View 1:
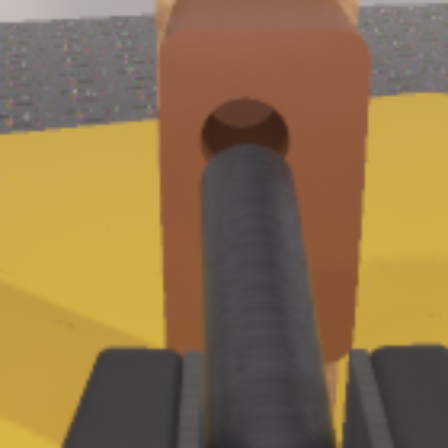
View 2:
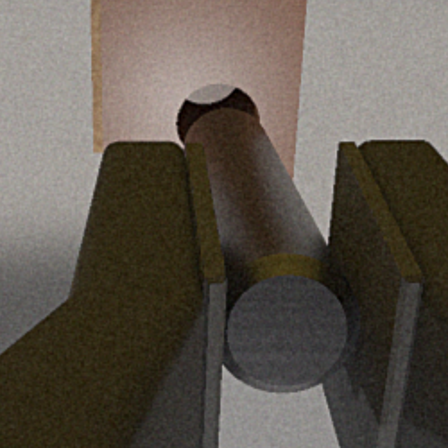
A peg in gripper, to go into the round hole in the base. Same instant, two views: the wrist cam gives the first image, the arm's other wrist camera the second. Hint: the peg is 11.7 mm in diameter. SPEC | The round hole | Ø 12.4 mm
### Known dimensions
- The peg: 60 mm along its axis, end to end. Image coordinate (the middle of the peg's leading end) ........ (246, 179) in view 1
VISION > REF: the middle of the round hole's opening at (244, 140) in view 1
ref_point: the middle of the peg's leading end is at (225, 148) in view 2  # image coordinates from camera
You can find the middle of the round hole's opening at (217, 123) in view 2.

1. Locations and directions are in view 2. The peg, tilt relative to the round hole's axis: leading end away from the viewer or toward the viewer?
away
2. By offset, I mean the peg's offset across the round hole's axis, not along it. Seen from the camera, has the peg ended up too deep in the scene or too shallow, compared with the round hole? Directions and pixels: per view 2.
Too shallow
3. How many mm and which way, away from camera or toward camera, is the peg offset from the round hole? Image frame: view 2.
0.9 mm toward the camera.
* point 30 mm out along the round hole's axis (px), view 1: (251, 236)
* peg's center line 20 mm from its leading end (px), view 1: (255, 280)
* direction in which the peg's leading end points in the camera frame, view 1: [-0.04, -0.46, 0.88]
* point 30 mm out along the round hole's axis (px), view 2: (240, 219)
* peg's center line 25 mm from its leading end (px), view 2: (243, 200)
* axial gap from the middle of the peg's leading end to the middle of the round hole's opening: 11.5 mm
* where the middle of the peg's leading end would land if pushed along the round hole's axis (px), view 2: (218, 116)
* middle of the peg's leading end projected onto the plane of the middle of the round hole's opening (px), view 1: (244, 147)
